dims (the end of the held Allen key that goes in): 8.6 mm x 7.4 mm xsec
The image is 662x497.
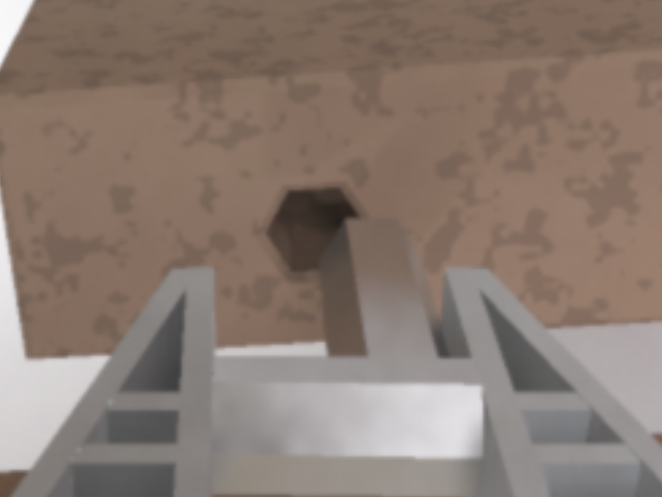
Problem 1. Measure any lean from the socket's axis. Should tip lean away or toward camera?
toward
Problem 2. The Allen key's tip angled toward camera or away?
away
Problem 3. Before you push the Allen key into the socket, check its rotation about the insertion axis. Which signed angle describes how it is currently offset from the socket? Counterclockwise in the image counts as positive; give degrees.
-4°
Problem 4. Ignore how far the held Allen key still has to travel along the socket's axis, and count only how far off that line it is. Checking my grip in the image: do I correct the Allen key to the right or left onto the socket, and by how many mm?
Left, 4.1 mm
